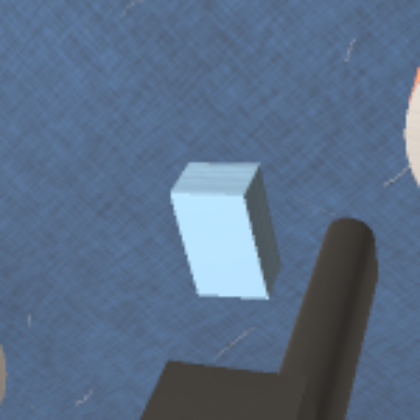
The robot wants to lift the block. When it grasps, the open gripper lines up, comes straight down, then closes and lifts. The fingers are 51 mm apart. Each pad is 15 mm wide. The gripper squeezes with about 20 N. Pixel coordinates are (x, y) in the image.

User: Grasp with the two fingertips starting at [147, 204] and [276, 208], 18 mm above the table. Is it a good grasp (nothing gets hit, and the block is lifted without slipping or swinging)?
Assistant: Yes
